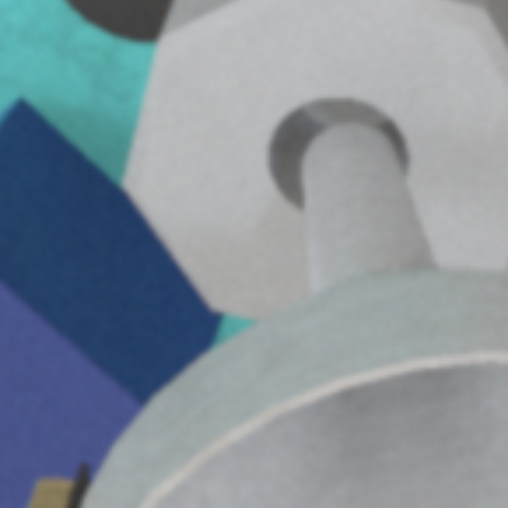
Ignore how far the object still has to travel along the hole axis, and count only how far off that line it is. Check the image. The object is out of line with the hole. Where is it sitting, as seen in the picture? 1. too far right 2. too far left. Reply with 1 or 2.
1

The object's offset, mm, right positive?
1.3 mm

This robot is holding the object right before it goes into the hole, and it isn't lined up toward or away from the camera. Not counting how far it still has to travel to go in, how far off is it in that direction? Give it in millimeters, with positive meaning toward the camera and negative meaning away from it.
+1.3 mm

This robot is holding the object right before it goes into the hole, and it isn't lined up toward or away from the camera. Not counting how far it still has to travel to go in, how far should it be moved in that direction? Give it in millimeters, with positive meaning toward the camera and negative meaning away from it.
-1.3 mm

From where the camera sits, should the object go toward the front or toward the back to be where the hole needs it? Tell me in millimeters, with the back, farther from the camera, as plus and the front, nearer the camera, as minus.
+1.3 mm

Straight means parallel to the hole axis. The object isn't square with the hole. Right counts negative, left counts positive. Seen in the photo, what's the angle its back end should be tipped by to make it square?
9°

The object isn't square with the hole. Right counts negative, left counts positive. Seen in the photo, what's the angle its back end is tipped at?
-9°

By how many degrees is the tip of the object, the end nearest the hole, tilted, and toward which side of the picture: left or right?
9° to the left

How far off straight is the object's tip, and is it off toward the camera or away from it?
2°, away from the camera

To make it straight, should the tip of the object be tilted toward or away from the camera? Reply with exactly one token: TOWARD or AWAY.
TOWARD
